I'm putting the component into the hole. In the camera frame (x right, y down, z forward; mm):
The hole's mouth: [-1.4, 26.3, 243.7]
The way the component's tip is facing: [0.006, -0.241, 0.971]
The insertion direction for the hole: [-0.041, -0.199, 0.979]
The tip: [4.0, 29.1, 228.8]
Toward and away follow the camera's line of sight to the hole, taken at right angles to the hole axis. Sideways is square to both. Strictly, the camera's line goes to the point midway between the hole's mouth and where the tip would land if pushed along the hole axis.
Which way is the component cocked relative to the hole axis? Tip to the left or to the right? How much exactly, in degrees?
3° right
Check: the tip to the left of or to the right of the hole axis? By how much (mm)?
5 mm right
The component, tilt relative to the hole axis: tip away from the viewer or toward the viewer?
toward
